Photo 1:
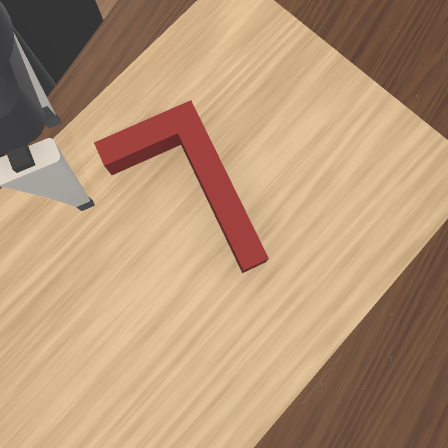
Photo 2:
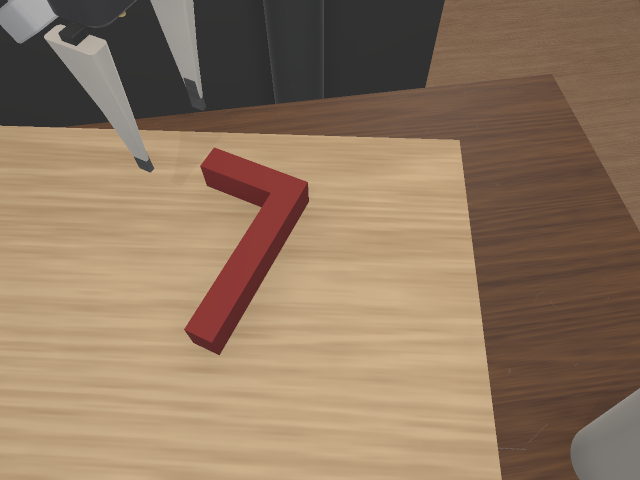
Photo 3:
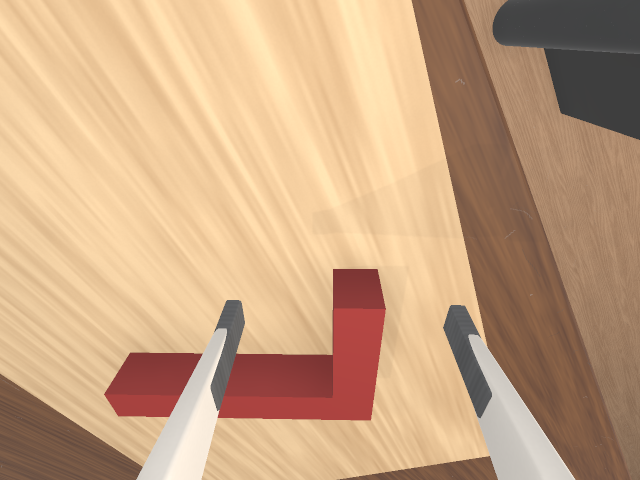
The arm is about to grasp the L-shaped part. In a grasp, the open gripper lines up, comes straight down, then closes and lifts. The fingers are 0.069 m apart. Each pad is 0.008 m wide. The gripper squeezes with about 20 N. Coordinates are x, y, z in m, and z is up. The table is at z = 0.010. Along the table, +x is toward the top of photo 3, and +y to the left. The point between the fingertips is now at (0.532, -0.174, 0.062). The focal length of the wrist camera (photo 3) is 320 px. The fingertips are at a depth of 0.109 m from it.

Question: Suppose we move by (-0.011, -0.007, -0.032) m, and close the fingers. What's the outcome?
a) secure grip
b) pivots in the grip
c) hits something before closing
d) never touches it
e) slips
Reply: d

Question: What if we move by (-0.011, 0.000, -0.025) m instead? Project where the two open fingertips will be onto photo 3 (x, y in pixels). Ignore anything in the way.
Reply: (260, 286) and (422, 290)

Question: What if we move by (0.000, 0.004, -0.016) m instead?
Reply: (242, 281) and (421, 285)
